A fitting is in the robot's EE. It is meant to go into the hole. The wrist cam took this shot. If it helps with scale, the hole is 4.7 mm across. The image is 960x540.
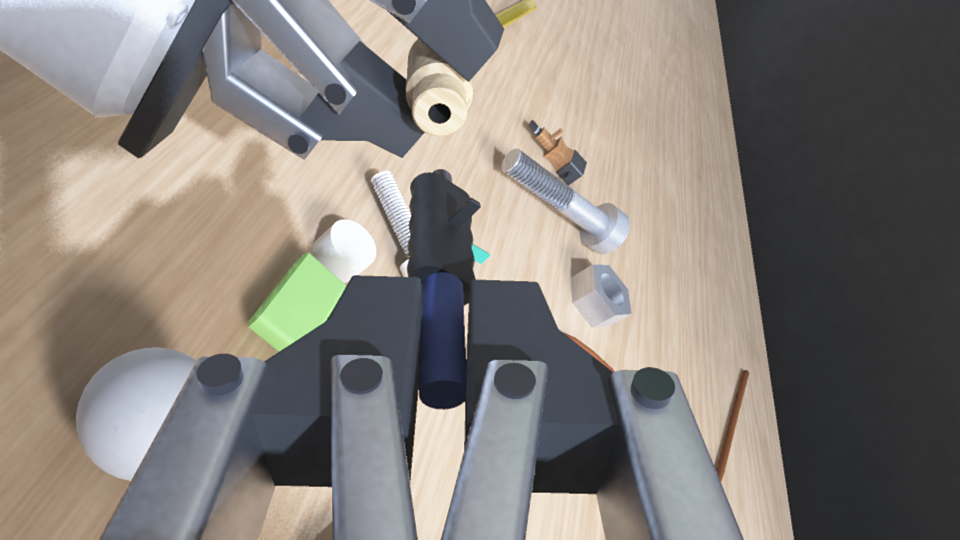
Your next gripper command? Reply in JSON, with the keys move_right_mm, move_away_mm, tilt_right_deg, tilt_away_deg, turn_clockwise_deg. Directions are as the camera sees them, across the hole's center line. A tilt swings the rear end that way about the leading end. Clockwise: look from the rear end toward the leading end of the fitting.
{"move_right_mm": 0.0, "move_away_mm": 0.1, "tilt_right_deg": 0, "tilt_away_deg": 0, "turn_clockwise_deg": 0}
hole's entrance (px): (439, 113)
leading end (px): (440, 176)
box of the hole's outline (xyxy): [427, 103, 451, 123]
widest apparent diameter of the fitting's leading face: 19 px
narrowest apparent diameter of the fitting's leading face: 16 px
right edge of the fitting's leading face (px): (450, 176)
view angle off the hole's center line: 30°
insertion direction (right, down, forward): [-0.05, -0.68, 0.73]
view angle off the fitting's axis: 35°

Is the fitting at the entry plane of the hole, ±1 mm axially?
no
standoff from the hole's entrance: 21.7 mm
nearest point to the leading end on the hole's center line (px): (440, 177)
